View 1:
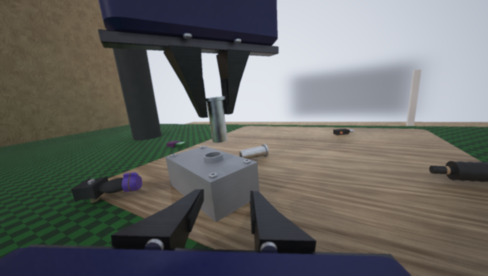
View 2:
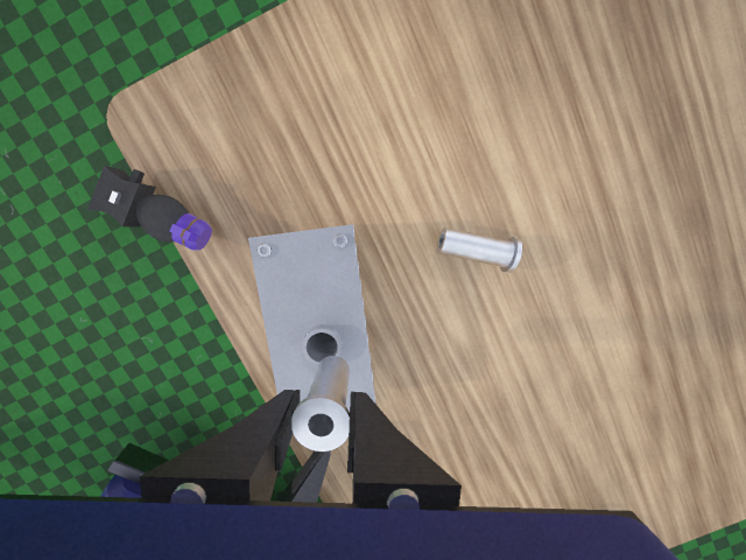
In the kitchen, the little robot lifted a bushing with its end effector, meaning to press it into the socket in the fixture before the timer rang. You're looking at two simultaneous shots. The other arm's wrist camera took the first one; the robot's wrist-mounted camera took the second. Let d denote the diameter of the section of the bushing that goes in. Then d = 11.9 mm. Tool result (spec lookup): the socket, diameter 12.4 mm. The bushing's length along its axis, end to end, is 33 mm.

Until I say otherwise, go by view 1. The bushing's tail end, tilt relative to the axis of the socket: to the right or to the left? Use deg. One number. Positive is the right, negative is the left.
-1
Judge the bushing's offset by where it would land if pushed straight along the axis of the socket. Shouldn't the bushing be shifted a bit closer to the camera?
No
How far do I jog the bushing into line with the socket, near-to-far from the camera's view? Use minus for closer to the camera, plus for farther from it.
+2 mm
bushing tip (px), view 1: [220, 140]
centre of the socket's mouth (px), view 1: [212, 154]
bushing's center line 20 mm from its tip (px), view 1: [216, 115]
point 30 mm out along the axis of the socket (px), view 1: [208, 117]
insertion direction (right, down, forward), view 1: [0.08, 0.97, 0.23]
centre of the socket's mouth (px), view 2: [321, 347]
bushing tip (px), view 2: [333, 370]
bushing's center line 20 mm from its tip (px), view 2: [326, 399]
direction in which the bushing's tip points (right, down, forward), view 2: [0.02, -0.21, 0.98]
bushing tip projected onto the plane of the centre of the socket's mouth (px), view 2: [335, 359]
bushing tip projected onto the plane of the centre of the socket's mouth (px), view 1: [221, 154]
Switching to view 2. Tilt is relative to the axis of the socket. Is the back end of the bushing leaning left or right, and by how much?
Left, 2°
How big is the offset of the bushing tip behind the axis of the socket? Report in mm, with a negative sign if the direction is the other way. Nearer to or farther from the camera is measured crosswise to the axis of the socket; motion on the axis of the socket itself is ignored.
+3
